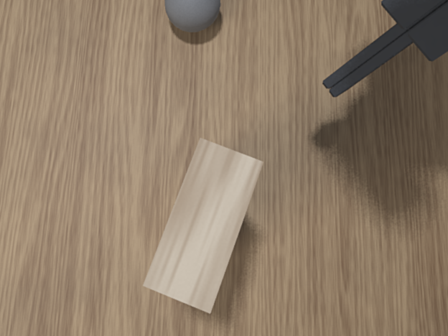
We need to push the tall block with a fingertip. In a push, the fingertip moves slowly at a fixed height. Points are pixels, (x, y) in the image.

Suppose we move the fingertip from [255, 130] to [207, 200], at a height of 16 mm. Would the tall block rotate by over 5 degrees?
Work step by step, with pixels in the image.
In the image, it goes mostly down.
The center of mass is at [195, 222].
The push's line passes through the center of mass.
Pushing down, through the center of mass, slides it with almost no turn.
Answer: No
